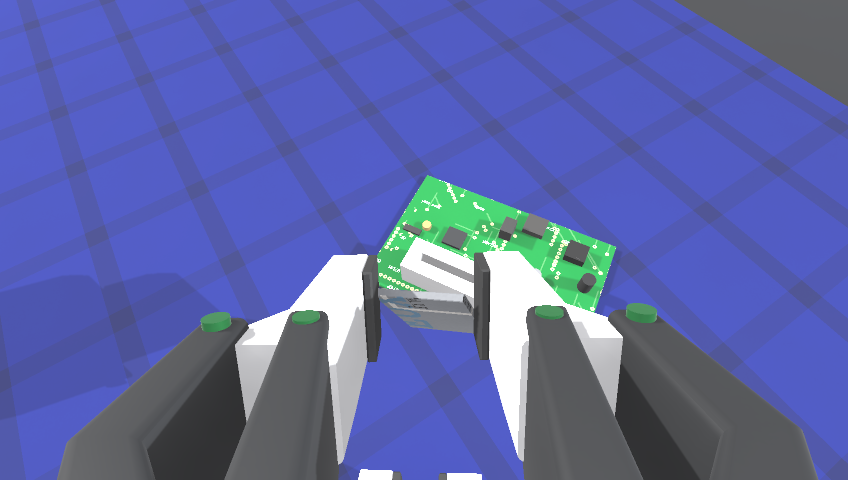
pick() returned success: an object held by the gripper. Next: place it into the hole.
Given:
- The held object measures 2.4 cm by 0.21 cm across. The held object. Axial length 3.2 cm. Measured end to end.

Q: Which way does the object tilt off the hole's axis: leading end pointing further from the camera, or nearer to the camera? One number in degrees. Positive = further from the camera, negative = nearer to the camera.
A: 5.4
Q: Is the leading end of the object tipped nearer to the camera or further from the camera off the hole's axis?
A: further
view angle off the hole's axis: 26.9°
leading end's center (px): [447, 327]
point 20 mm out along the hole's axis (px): [449, 243]
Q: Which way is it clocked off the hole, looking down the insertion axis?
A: Counterclockwise
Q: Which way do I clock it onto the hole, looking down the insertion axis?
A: Clockwise
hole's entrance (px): [448, 268]
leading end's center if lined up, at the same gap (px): [450, 231]
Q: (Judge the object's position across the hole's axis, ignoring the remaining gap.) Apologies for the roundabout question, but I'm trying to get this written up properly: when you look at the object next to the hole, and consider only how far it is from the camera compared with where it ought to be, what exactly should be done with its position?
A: Move it farther from the camera
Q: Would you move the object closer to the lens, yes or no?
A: No
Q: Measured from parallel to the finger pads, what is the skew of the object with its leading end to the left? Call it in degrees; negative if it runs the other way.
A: -15.8
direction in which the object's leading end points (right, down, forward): [0.29, 0.43, 0.86]
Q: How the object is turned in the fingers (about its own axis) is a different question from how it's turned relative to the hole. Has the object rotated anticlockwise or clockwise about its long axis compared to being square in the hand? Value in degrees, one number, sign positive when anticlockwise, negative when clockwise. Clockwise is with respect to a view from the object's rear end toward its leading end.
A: -11.0
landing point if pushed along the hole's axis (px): [445, 354]
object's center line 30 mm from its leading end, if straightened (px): [450, 287]
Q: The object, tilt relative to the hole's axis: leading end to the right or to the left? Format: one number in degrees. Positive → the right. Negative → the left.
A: 15.0
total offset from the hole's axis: 35 mm
